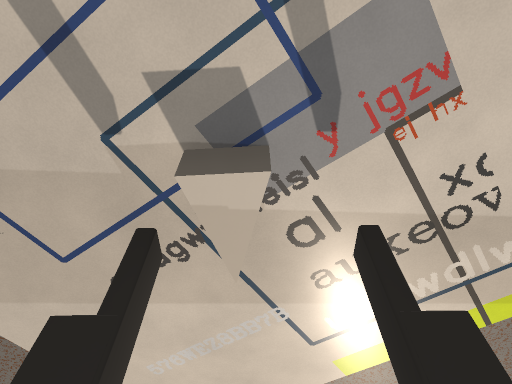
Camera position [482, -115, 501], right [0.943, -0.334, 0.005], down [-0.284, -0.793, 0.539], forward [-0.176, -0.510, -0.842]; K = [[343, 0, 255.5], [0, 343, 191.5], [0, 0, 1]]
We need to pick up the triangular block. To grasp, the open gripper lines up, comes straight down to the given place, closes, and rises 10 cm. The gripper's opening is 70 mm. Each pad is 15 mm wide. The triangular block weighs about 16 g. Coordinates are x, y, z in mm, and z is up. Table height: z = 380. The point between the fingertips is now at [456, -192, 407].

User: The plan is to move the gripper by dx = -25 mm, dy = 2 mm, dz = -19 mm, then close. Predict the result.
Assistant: It's held firmly, and lifts cleanly.

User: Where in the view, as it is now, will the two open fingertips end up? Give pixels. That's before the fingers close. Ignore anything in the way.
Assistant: [113, 225] and [282, 223]
